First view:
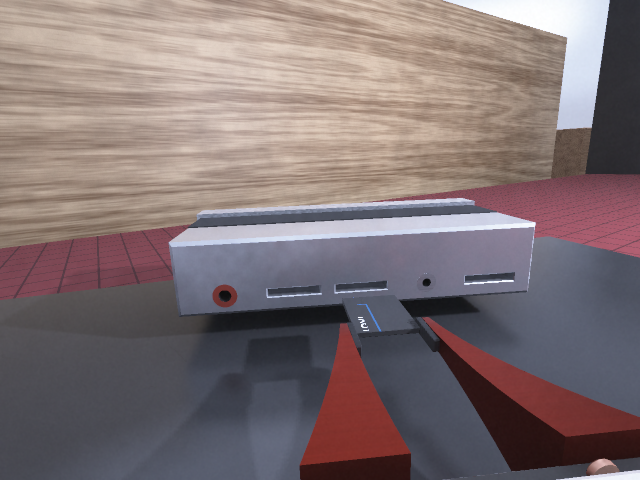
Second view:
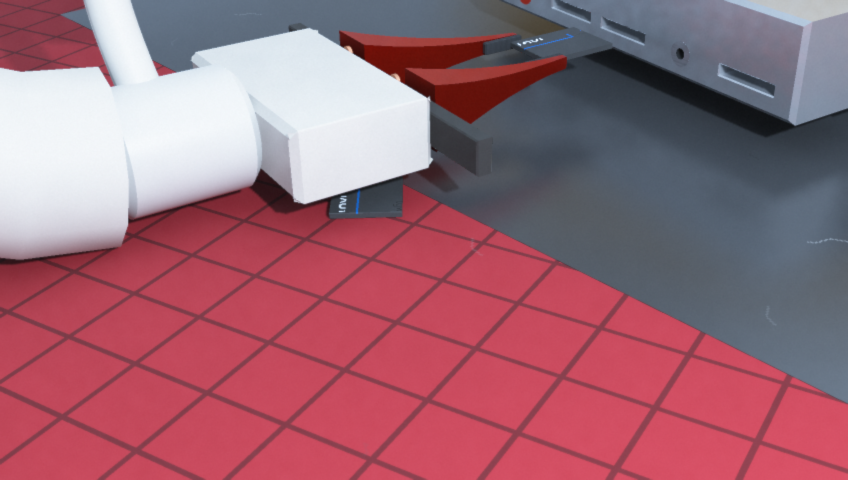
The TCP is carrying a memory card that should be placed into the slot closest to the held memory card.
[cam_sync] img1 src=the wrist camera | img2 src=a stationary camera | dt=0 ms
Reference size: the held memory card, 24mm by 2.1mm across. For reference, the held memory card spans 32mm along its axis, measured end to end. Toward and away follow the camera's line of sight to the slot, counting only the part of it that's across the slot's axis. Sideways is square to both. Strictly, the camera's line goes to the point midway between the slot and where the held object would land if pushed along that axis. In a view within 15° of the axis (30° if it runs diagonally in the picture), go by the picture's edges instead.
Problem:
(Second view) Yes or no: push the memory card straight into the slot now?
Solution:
Yes. It's lined up and straight, so guide it straight in.
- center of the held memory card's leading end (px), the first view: (368, 298)
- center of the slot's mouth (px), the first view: (361, 286)
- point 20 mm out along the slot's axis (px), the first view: (370, 303)
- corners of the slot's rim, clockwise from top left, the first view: (335, 284), (387, 281), (386, 288), (335, 292)
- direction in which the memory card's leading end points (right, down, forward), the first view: [-0.09, -0.23, 0.97]
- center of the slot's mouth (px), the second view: (622, 30)
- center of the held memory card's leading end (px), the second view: (593, 37)
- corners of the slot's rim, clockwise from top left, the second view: (601, 17), (644, 34), (643, 44), (601, 27)
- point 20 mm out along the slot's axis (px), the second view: (583, 40)
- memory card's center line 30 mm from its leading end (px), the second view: (532, 52)
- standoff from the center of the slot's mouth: 15 mm
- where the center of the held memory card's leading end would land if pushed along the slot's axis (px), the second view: (622, 30)
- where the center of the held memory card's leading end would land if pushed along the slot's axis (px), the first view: (361, 286)
